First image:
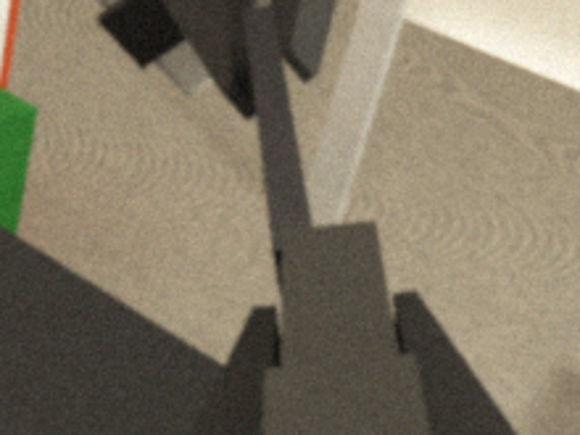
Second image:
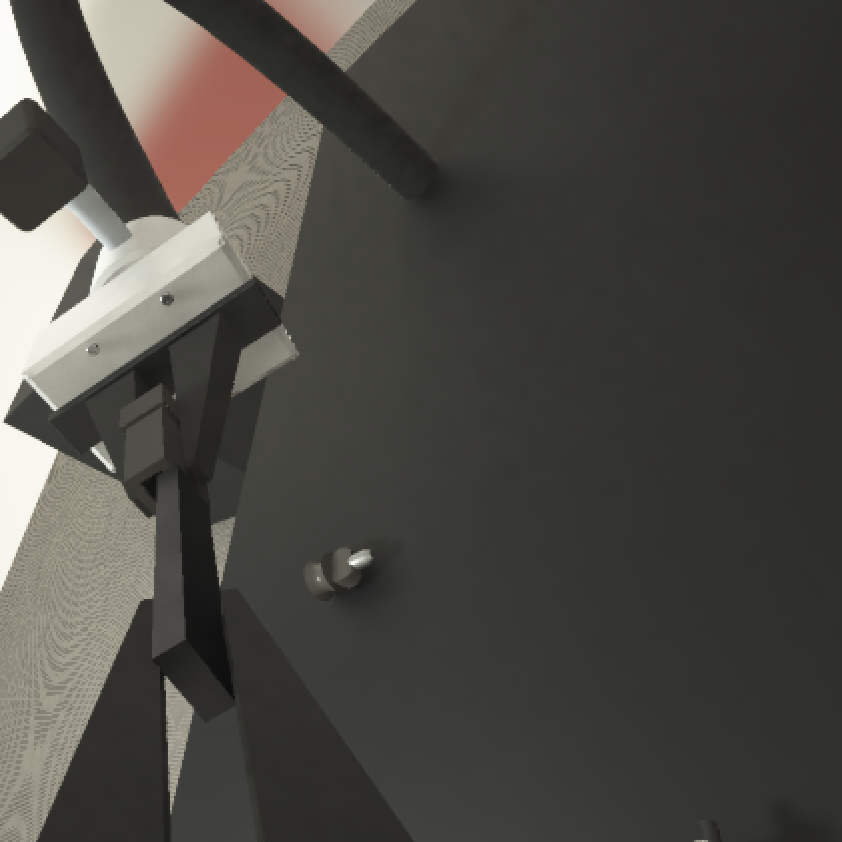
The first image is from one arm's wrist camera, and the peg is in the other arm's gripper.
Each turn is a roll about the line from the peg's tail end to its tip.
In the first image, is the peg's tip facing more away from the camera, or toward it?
Toward

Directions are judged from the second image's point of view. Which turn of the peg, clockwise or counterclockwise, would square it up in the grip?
Clockwise

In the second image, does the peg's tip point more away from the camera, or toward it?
Away
